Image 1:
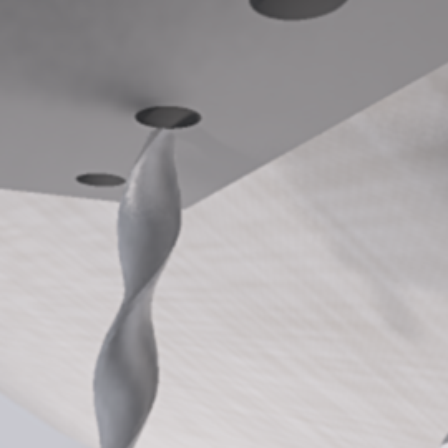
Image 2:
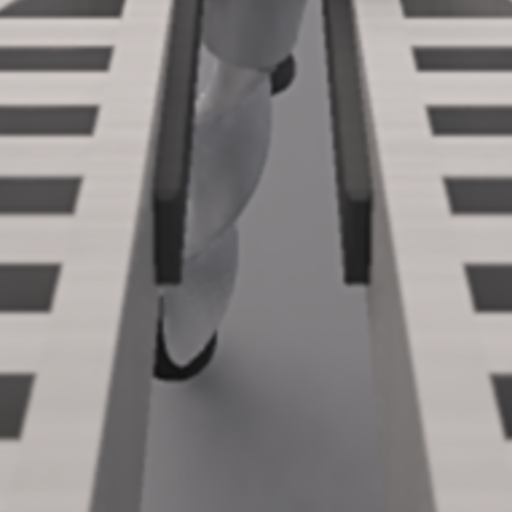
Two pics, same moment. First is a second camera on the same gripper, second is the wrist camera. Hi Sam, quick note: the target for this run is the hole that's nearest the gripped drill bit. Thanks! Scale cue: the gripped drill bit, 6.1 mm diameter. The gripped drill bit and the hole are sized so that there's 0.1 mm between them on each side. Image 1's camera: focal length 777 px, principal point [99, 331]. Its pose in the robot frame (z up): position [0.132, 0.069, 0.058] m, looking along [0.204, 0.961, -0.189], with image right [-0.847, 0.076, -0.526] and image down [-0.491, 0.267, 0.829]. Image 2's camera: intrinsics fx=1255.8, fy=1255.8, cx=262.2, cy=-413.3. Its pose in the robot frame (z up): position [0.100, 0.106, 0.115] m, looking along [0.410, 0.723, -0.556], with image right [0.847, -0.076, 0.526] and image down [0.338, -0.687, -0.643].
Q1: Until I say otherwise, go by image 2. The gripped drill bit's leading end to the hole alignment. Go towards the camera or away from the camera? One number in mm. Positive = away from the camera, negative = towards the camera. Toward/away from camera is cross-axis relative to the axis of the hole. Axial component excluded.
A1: 0.1

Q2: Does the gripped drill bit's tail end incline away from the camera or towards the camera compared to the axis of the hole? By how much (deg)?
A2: towards, 1°

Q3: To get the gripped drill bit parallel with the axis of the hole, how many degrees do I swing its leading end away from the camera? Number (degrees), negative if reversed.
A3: -1

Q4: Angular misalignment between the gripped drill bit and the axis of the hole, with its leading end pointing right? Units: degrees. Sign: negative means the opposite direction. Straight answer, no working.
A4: -6

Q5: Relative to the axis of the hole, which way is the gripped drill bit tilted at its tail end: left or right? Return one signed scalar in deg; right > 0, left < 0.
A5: 6
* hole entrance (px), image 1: [168, 118]
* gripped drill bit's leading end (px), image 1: [161, 139]
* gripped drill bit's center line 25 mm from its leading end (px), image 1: [123, 399]
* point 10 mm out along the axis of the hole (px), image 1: [163, 221]
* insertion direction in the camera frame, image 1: [0.05, -1.00, 0.07]
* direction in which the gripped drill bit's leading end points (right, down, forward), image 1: [0.15, -0.99, 0.08]
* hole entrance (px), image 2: [174, 336]
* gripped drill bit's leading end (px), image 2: [182, 321]
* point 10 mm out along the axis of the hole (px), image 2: [175, 260]
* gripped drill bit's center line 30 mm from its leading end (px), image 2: [238, 63]
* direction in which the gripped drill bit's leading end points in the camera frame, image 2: [-0.15, 0.83, 0.53]
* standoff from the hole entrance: 2.2 mm
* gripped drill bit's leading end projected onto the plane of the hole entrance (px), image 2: [181, 337]
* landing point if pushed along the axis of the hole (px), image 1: [162, 117]

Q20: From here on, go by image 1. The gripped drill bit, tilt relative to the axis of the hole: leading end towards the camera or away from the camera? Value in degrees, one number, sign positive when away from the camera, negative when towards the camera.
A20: 1
